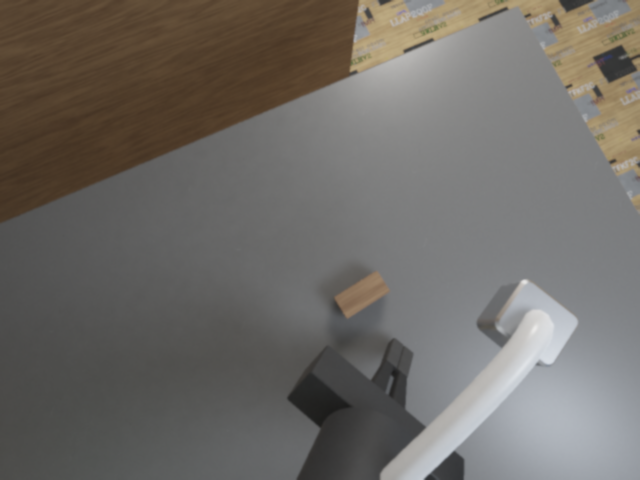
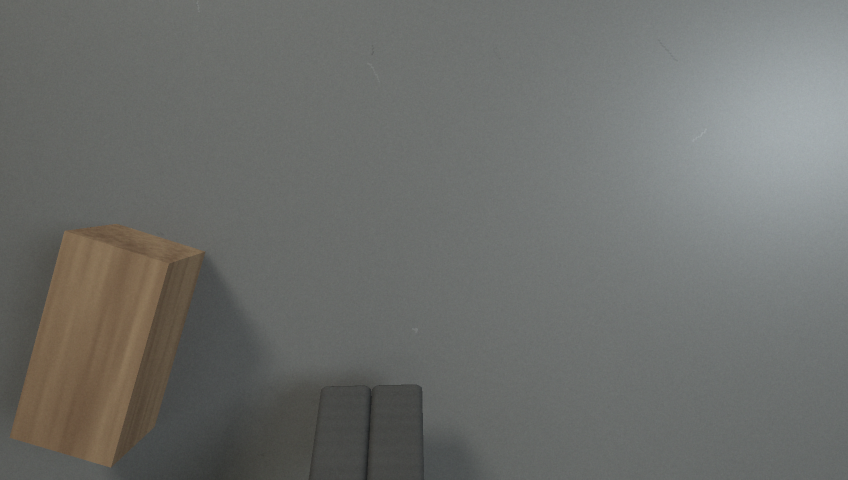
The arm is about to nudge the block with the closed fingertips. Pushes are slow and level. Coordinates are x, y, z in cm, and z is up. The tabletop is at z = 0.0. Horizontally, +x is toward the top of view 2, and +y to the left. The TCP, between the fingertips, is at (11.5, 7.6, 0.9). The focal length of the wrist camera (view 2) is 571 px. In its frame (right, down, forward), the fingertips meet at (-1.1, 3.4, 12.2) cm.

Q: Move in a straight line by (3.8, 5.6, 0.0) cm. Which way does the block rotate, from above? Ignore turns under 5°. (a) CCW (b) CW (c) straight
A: a

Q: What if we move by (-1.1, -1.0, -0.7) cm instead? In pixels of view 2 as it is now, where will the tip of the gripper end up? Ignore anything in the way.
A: (418, 431)

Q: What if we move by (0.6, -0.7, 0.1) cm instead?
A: (406, 373)

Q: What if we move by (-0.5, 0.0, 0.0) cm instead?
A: (372, 419)

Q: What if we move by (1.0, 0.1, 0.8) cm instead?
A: (363, 364)
